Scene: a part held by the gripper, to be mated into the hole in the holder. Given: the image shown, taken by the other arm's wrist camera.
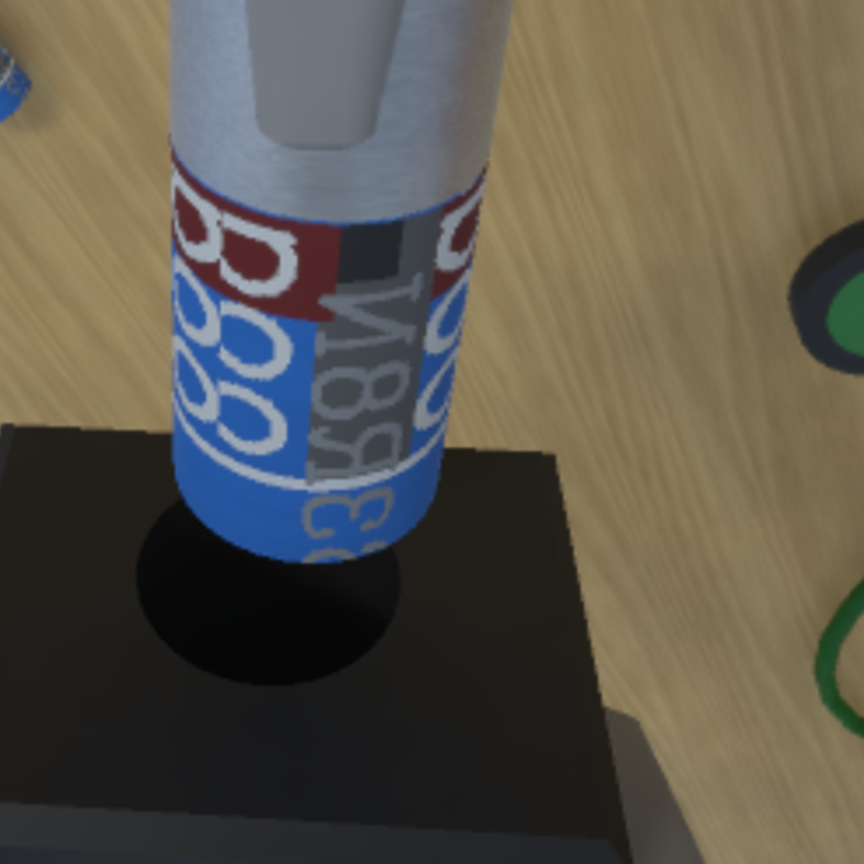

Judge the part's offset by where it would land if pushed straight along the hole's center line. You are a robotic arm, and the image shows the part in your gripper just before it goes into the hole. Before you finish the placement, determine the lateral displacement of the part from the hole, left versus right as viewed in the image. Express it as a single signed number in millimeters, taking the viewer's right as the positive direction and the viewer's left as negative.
+2.2 mm

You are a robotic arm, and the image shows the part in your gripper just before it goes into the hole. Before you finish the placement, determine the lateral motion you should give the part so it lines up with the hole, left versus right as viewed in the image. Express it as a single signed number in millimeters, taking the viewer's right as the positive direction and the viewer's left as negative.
-2.2 mm
